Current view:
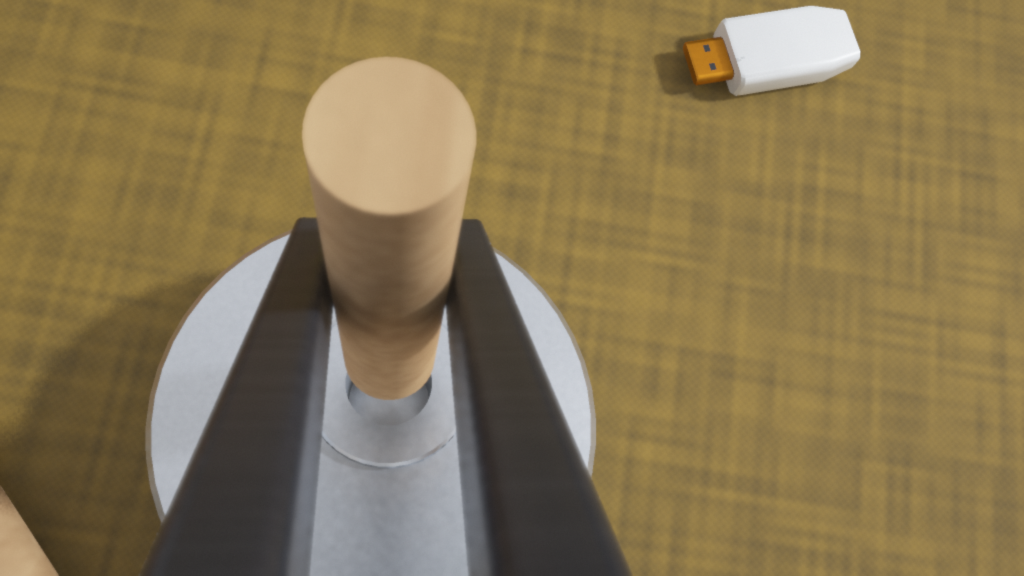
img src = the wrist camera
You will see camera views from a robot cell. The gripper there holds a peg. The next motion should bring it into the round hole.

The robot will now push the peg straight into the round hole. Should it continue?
Yes. It's lined up and straight, so guide it straight in.
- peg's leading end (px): (389, 355)
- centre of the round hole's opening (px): (388, 382)
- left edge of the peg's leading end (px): (344, 354)
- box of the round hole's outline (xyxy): [345, 340, 432, 425]
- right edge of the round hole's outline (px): (432, 383)
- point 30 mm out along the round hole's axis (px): (388, 323)
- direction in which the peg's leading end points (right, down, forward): [-0.11, 0.30, 0.95]
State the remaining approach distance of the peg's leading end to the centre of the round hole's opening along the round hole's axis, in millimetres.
Can't tell exactly from nearly end-on: about 10 to 24 mm. A side view would help.
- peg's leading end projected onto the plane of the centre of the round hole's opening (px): (389, 381)
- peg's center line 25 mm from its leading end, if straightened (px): (389, 294)
